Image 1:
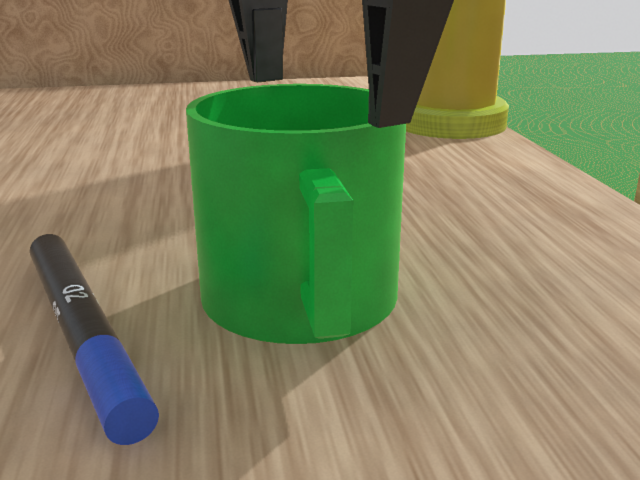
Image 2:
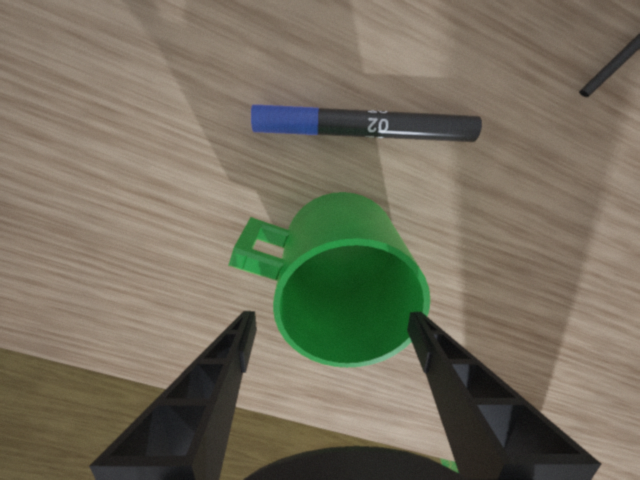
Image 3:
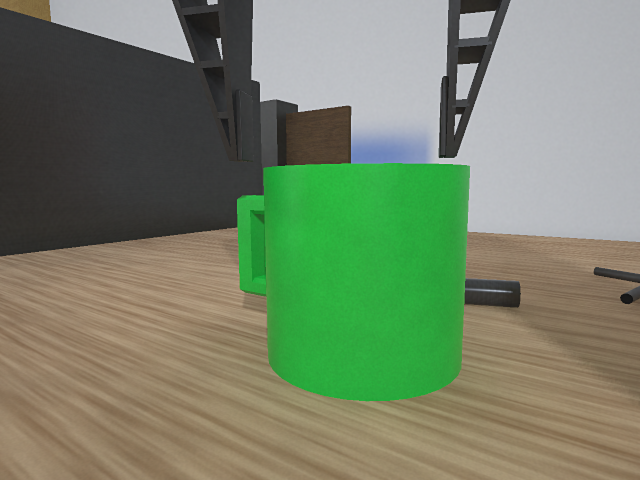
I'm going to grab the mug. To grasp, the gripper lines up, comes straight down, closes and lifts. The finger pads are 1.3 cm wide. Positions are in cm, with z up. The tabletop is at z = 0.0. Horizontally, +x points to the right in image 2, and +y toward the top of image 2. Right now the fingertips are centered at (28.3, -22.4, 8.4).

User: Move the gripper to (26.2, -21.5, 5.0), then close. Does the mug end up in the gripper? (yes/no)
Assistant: yes
